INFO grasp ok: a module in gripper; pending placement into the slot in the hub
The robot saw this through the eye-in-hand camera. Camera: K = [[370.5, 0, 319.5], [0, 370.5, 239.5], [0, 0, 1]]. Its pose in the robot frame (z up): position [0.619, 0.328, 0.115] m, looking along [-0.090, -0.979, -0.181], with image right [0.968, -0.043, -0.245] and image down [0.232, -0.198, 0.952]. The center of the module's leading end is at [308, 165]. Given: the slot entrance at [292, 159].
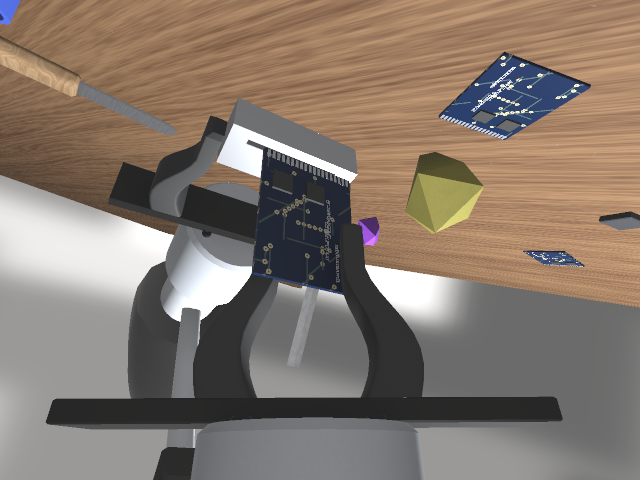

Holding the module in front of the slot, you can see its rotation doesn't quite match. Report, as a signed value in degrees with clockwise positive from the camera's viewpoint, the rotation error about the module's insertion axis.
+2 degrees

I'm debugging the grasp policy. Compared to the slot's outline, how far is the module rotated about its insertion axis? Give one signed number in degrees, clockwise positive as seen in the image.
2°

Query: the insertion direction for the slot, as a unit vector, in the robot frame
[-0.26, -0.39, -0.89]

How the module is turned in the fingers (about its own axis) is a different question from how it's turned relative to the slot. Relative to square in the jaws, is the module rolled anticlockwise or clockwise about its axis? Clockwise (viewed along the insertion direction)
clockwise

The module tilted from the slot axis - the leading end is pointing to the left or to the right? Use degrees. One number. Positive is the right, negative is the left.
0

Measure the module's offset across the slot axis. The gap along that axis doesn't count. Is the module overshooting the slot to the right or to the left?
right

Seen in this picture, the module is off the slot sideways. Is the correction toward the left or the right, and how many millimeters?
Toward the left, 6.5 mm

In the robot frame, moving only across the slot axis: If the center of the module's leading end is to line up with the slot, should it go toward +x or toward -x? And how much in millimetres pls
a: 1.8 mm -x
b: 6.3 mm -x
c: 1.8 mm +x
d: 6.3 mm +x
b

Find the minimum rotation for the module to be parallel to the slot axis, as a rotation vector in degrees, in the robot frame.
[-4, 1, 1]

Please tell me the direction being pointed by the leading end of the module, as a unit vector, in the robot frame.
[-0.25, -0.32, -0.91]

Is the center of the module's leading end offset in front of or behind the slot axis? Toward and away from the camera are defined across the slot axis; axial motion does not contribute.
in front

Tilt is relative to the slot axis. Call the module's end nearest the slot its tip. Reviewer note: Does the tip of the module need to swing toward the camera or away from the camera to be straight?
The tip needs to swing 4° away from the camera.

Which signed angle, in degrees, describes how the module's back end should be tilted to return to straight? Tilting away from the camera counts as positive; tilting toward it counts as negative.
-4°

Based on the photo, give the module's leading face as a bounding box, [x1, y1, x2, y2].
[263, 146, 348, 182]

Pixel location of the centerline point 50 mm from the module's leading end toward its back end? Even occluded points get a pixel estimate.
[307, 278]

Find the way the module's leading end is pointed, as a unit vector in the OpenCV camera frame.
[-0.01, -0.87, 0.50]

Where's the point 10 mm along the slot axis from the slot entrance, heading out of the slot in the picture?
[292, 177]

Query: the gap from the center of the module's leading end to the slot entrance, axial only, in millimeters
4.9 mm

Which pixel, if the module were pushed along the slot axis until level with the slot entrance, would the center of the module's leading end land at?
[308, 157]

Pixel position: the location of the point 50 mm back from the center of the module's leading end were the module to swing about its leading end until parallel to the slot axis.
[307, 273]
